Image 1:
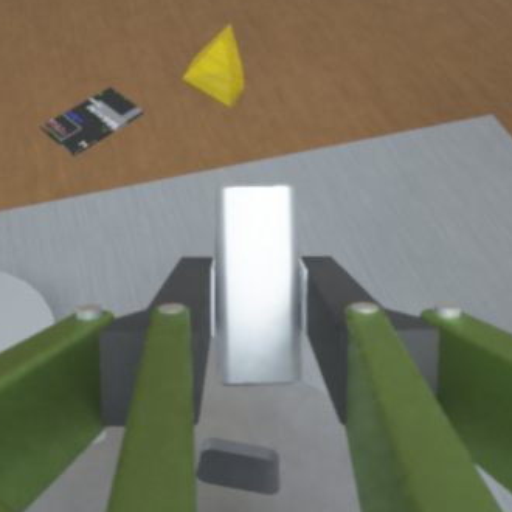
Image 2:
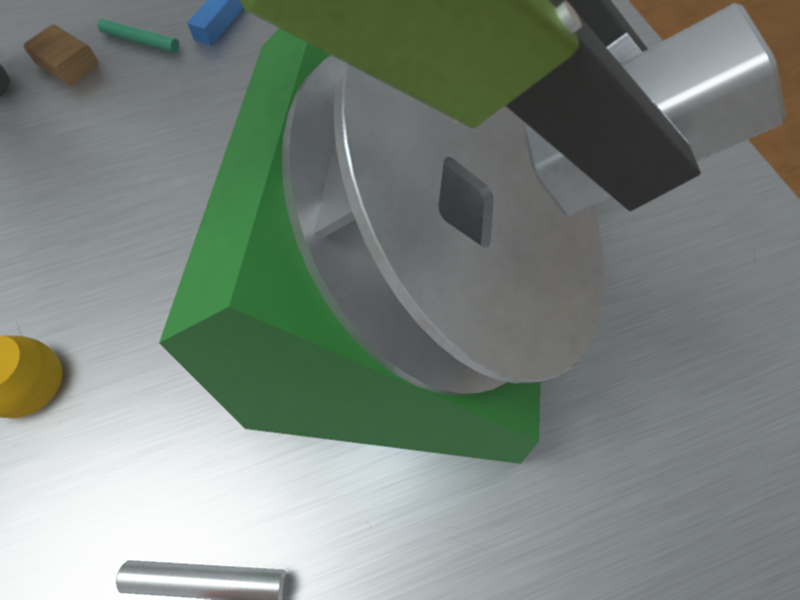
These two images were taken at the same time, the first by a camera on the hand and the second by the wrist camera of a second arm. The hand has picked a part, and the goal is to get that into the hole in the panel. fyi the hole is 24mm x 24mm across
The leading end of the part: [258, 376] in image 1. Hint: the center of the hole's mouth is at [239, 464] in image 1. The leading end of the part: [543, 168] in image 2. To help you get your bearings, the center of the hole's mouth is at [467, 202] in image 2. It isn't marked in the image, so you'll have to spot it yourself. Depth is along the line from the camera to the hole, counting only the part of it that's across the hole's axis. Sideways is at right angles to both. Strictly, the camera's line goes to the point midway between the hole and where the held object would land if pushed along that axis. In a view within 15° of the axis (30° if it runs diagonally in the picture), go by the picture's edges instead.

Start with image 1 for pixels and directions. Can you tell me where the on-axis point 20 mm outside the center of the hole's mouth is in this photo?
[250, 401]

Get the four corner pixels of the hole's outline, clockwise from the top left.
[204, 435], [278, 449], [280, 497], [194, 481]

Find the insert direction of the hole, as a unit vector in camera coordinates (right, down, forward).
[-0.16, 0.98, 0.13]

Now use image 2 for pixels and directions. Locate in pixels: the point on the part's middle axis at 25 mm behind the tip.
[633, 124]

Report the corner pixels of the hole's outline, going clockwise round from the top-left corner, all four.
[444, 151], [494, 190], [490, 252], [437, 215]

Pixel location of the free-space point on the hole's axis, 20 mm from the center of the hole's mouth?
[520, 176]

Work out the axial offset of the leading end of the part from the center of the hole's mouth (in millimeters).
27.8

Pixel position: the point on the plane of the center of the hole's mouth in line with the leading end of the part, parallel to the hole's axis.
[467, 205]

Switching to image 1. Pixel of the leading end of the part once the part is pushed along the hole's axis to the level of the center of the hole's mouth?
[242, 464]

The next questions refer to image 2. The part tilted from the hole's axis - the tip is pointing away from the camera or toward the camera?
Toward

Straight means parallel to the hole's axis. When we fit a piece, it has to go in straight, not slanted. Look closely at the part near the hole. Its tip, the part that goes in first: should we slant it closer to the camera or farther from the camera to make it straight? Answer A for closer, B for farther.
B

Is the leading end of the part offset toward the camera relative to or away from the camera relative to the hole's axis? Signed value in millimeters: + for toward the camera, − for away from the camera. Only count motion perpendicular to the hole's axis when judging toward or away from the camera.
0.8

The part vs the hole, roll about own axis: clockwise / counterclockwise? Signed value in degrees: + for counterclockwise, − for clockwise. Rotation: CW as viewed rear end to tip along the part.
3
